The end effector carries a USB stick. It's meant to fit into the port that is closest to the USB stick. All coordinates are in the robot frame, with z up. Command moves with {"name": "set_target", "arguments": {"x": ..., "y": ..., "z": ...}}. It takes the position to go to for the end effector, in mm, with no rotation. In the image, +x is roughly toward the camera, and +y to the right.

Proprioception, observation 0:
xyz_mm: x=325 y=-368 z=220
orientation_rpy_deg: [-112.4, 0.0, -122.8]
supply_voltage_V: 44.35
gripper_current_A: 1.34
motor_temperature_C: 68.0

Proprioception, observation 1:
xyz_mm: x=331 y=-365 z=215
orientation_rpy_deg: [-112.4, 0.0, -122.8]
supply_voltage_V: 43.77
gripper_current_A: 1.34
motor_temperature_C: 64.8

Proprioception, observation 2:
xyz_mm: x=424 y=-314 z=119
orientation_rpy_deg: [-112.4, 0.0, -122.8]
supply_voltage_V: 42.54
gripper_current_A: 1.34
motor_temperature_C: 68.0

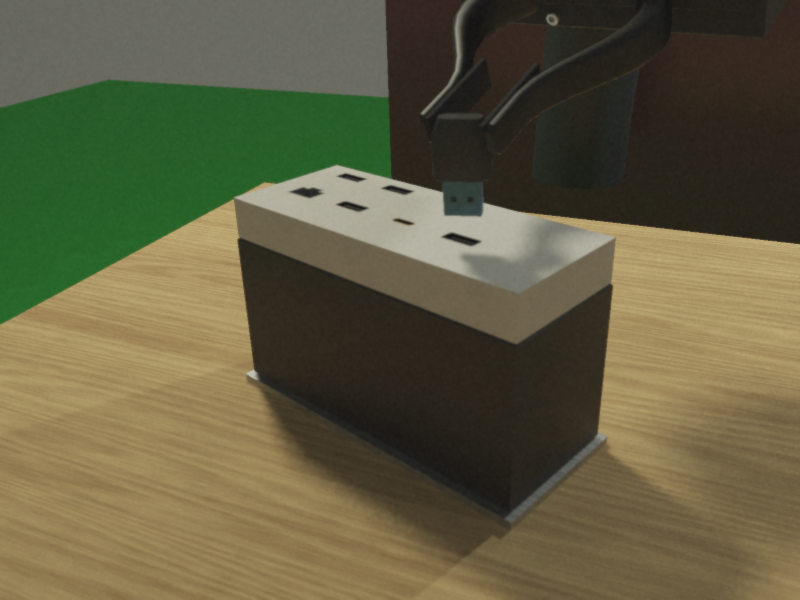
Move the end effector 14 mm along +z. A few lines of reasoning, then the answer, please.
Now at x=424 y=-314 z=119
Move by x=0 y=0 z=14
x: 424 + 0 = 424
y: -314 + 0 = -314
z: 119 + 14 = 133
So: {"name": "set_target", "arguments": {"x": 424, "y": -314, "z": 133}}
